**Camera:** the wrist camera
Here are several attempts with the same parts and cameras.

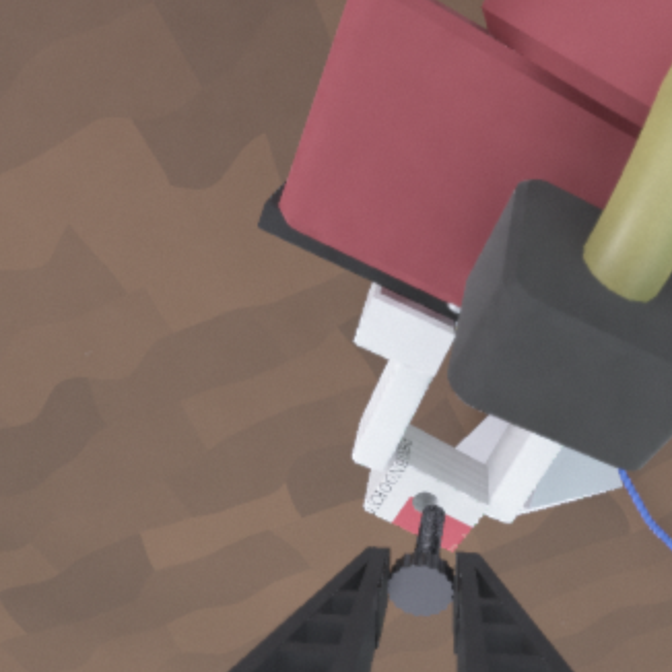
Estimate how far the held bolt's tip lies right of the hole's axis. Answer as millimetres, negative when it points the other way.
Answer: +2.3
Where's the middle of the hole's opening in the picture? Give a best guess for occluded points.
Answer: (425, 502)
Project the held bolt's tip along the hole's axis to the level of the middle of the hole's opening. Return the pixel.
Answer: (434, 502)

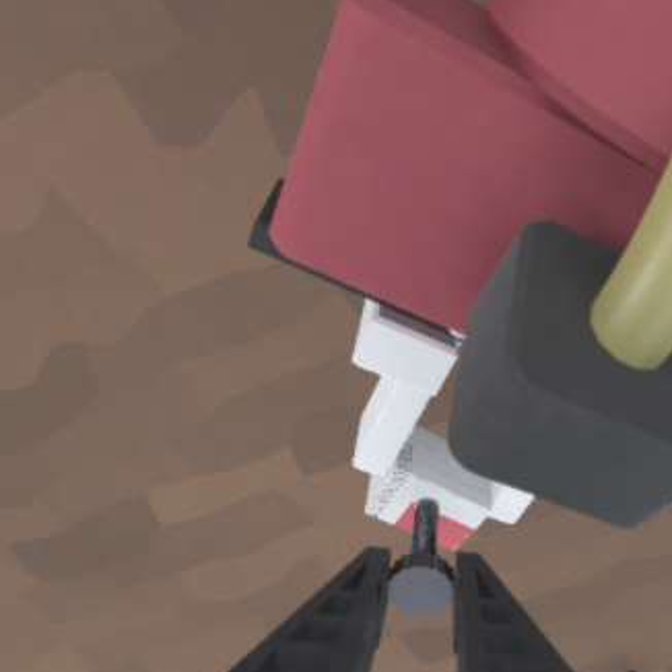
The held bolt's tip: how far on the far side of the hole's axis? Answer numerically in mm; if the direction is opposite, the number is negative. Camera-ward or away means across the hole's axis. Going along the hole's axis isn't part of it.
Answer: -1.5
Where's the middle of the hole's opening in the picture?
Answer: (427, 507)
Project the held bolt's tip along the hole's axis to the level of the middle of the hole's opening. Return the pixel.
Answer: (427, 503)

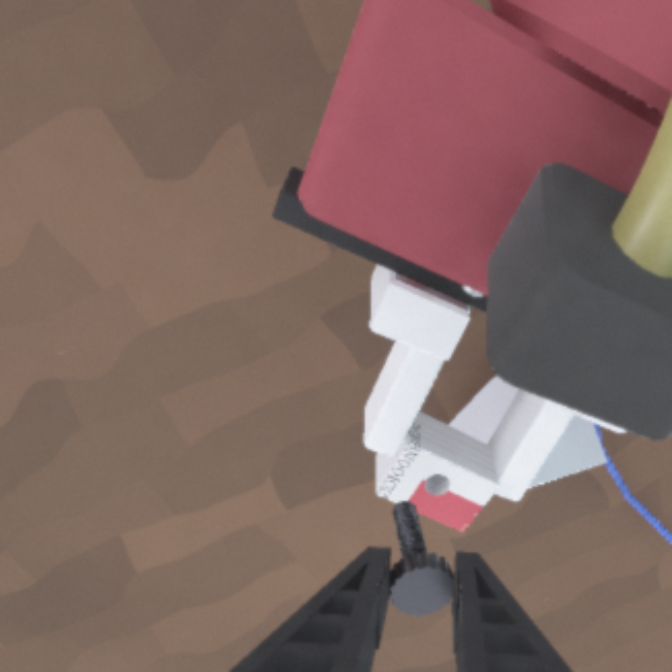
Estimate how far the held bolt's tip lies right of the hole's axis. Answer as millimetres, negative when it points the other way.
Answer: -8.7
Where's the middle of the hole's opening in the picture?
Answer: (437, 484)
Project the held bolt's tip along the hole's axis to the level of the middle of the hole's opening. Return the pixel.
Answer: (403, 486)

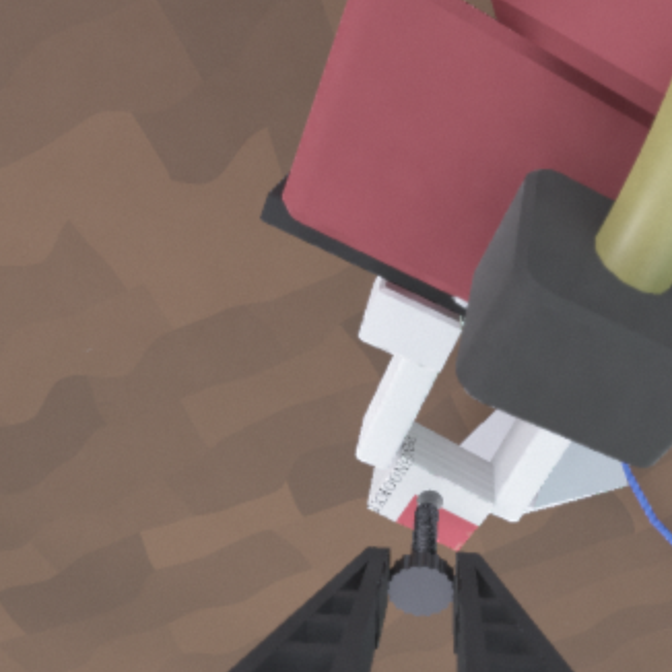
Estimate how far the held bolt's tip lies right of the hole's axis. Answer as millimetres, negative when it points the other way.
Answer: -0.6
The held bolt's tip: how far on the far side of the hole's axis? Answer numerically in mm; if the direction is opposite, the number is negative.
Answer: +1.5
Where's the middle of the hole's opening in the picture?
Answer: (430, 501)
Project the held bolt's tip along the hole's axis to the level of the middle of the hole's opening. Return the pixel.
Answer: (427, 505)

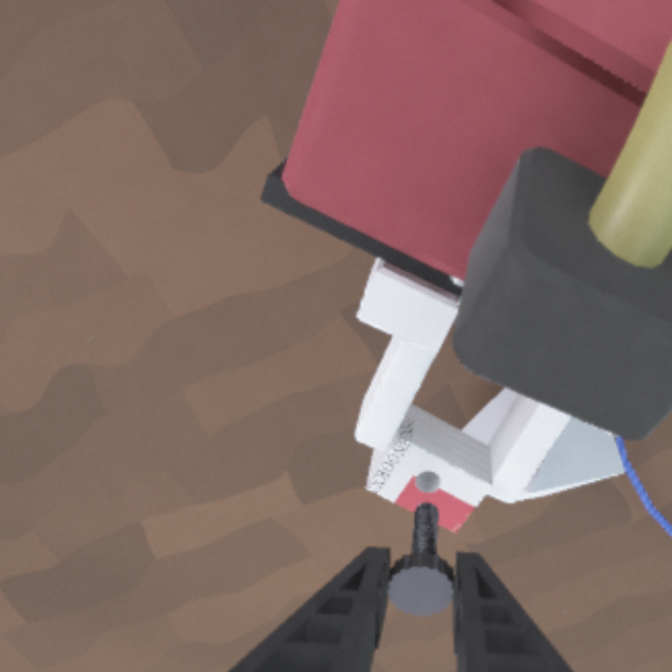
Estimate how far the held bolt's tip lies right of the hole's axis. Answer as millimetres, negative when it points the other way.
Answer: +0.3
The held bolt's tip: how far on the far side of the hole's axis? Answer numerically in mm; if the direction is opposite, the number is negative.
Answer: +3.9
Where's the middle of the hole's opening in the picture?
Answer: (428, 482)
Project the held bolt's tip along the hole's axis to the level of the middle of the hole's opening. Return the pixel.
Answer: (428, 495)

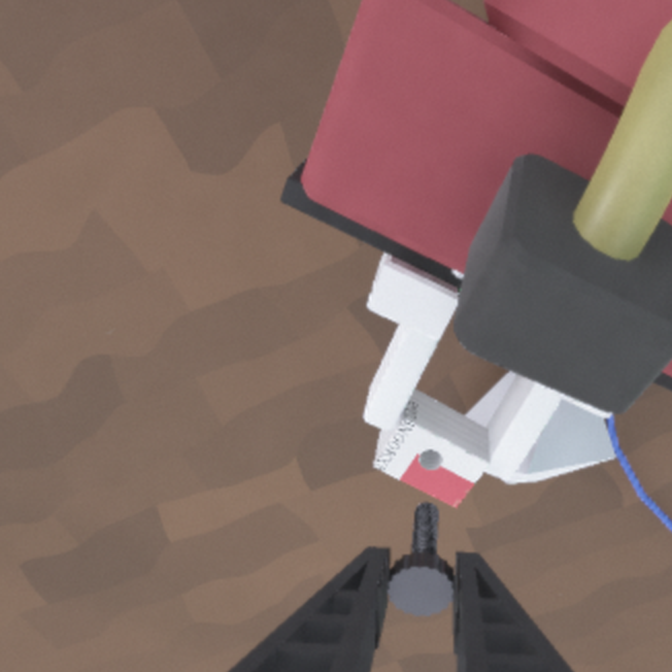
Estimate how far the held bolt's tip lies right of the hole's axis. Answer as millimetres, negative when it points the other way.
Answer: 0.0
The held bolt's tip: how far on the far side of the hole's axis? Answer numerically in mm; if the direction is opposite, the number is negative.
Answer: 0.0
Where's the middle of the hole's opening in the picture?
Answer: (430, 460)
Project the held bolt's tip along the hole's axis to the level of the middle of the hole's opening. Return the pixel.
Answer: (430, 460)
